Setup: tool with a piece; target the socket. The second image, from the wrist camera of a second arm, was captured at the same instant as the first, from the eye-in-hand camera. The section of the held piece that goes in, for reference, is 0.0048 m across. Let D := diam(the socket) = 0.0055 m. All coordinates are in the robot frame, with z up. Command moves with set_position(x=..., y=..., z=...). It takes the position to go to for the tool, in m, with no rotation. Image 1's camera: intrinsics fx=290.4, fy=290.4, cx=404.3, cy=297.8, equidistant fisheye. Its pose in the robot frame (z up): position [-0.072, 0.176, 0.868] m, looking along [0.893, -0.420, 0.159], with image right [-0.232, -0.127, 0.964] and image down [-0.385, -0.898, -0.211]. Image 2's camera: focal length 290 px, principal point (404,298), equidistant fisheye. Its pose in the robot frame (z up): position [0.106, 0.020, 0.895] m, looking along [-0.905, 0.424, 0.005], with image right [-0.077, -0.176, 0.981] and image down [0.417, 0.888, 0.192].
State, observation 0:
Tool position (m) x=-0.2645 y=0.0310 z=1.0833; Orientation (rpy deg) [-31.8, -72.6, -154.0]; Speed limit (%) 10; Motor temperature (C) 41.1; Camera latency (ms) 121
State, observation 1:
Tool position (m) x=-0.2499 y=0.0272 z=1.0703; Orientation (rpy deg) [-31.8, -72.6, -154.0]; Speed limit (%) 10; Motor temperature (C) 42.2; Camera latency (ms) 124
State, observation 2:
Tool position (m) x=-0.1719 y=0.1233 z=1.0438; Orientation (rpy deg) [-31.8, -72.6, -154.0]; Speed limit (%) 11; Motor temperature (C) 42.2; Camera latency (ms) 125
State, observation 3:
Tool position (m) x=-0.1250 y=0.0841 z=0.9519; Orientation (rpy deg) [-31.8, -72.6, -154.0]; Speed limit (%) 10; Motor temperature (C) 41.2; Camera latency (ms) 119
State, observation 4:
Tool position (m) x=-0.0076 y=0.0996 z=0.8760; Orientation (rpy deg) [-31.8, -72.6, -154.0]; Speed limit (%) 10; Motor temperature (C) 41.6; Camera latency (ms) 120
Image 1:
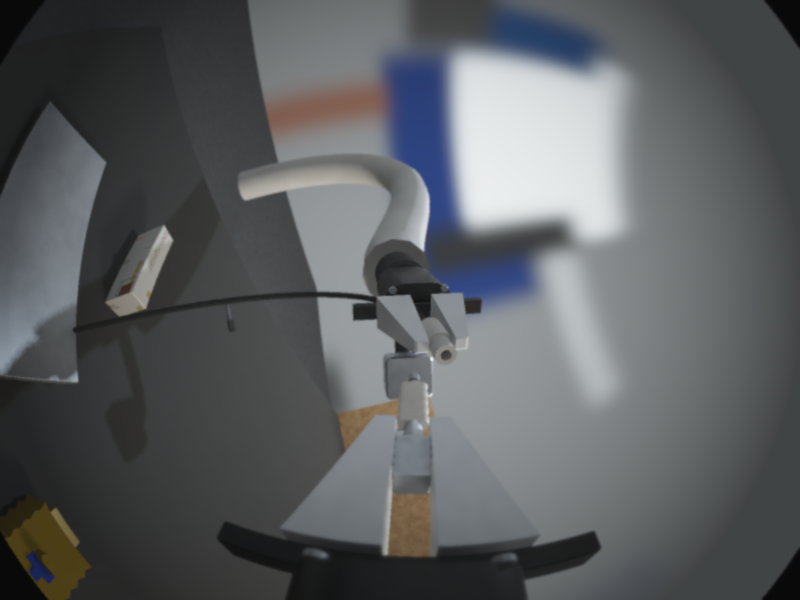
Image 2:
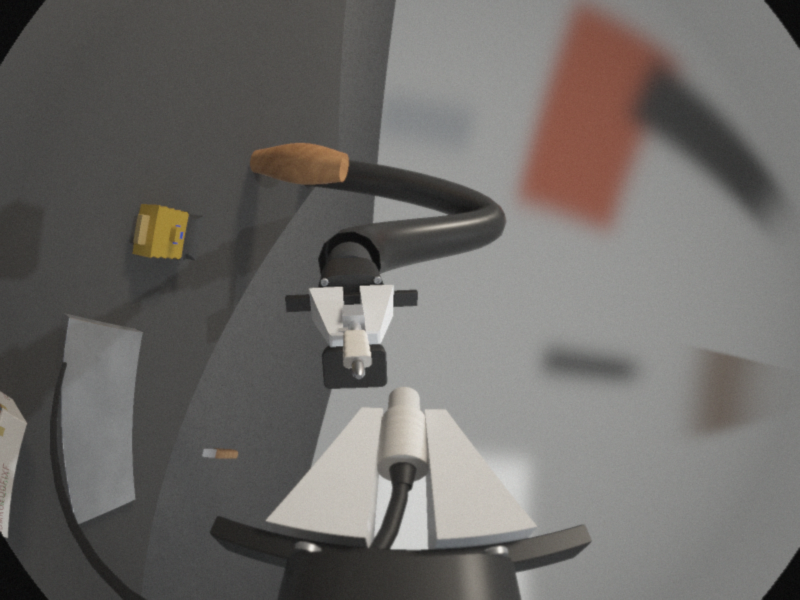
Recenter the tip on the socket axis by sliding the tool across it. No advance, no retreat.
set_position(x=-0.0083, y=0.1011, z=0.8930)
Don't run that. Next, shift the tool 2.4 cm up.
set_position(x=-0.0076, y=0.0996, z=0.9000)
